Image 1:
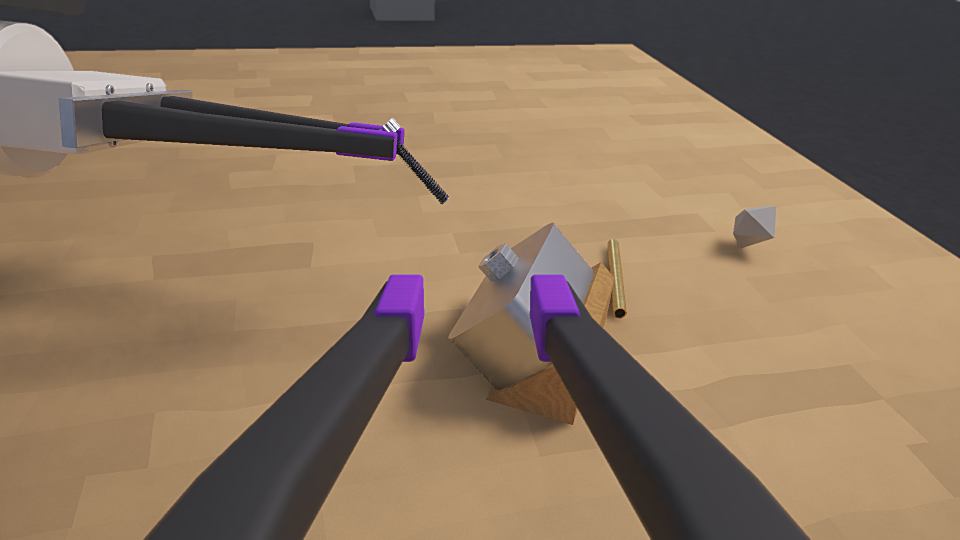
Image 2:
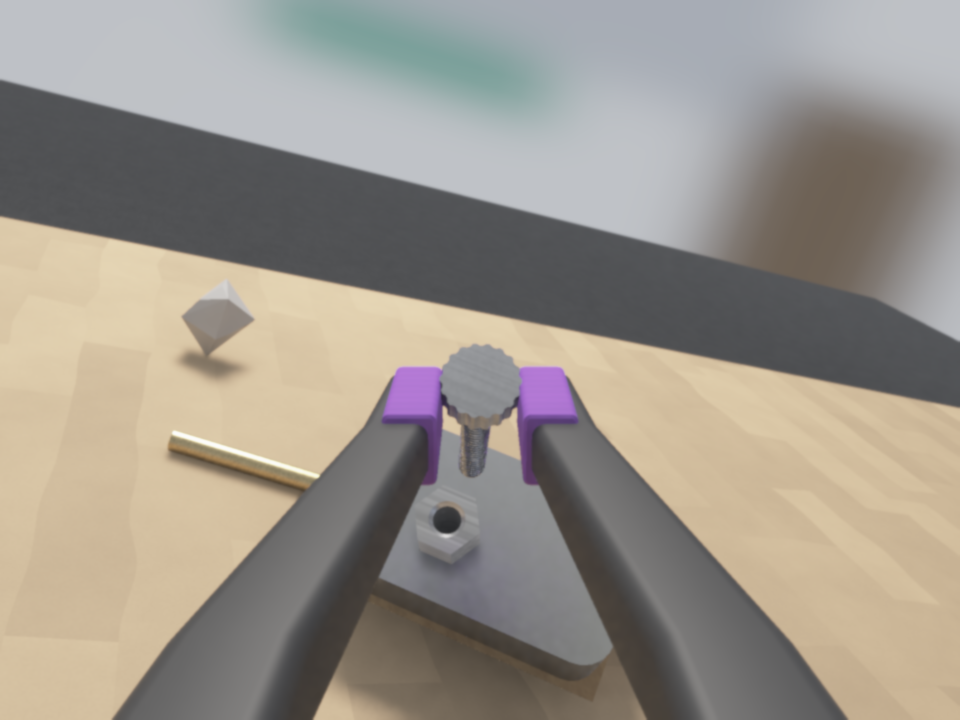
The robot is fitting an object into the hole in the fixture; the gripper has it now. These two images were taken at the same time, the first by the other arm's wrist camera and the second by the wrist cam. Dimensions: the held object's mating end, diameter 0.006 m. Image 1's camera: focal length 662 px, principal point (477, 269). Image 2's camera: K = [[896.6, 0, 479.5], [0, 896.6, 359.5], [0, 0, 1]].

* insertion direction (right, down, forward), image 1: [0.65, 0.73, 0.20]
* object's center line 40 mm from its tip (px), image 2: (479, 391)
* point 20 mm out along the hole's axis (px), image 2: (444, 495)
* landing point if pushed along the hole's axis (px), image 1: (494, 256)
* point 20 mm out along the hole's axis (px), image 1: (465, 224)
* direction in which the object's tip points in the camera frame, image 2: [-0.04, 0.44, 0.90]
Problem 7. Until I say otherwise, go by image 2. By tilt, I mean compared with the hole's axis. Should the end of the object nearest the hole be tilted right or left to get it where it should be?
right
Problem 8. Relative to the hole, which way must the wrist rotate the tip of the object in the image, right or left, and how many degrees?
Right, 3 degrees
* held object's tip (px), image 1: (445, 200)
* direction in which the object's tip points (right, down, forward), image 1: [0.65, 0.72, 0.24]
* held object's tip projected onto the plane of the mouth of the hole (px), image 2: (472, 512)
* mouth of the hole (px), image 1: (491, 254)
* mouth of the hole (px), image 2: (446, 519)
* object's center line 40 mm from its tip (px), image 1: (388, 136)
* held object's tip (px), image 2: (471, 465)
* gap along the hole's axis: 36 mm
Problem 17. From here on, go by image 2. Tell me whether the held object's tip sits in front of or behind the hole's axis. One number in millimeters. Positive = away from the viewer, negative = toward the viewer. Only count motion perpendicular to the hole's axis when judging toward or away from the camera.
+1
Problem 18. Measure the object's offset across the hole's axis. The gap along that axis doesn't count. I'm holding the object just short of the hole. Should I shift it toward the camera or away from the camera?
I should shift it toward the camera.
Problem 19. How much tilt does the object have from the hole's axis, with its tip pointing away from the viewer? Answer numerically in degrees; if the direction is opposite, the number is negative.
0
